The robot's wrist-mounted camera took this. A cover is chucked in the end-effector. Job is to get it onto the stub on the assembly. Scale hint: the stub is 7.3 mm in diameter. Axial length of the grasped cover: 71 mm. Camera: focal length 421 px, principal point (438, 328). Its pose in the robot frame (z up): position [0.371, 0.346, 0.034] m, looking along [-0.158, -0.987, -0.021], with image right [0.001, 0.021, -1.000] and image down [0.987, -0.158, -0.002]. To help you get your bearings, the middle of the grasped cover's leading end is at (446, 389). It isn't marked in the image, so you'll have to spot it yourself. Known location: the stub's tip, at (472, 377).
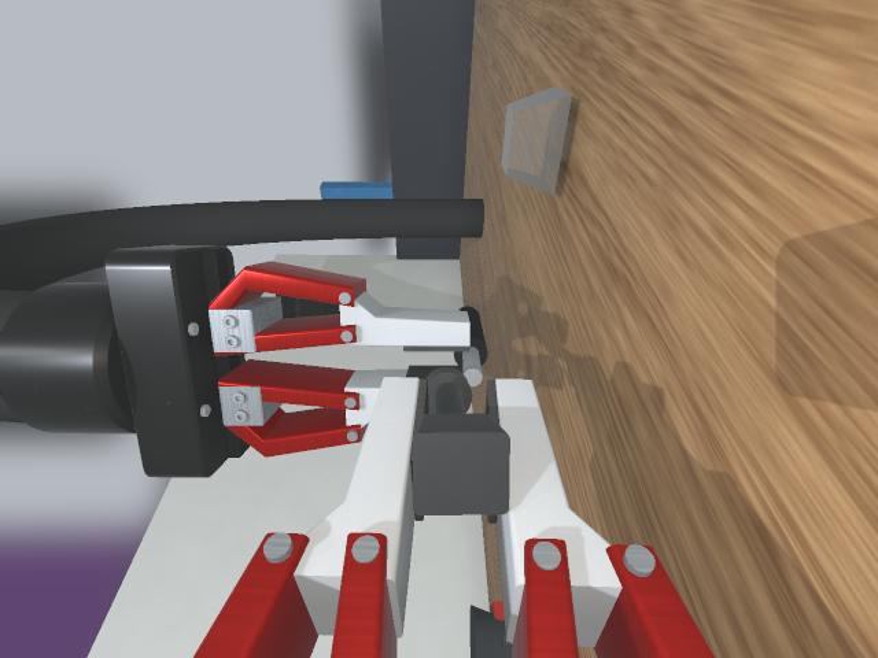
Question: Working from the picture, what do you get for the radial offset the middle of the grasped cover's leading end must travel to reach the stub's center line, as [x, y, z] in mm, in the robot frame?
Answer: [0.0, 0.7, -9.6]
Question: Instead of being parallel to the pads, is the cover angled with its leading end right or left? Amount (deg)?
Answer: Left, 4°
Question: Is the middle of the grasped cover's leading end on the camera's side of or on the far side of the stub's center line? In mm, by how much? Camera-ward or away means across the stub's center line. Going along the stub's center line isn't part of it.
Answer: Far side, 0.1 mm
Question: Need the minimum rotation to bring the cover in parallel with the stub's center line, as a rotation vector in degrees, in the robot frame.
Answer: [4, -1, -10]
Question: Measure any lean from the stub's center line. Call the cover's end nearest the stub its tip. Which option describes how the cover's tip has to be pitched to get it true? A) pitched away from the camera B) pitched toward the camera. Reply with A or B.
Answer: B
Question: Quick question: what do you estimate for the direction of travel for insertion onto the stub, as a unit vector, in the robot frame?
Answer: [-0.39, -0.92, -0.07]
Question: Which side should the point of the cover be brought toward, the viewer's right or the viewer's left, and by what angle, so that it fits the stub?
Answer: The viewer's right, 4°
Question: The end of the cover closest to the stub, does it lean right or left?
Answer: It leans left.
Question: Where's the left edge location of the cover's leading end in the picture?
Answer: (423, 389)
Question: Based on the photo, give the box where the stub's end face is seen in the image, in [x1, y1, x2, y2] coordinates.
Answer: [463, 368, 482, 386]
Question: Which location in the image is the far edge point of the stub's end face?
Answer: (472, 386)
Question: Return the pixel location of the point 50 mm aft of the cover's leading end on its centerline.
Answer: (454, 436)
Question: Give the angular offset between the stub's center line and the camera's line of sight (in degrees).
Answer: 21°
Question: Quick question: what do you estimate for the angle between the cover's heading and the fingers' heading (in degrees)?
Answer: 30°
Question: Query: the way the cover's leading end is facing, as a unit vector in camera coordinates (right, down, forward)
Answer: [-0.02, -0.07, 1.00]
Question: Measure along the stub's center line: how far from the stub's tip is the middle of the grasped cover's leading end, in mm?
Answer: 11.7 mm
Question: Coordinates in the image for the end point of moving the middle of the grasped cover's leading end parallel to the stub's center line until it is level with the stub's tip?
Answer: (447, 377)
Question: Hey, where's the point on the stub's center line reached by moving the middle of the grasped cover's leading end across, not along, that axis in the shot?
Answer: (473, 389)
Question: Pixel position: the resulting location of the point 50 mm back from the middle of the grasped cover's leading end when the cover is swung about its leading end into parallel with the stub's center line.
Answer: (440, 469)
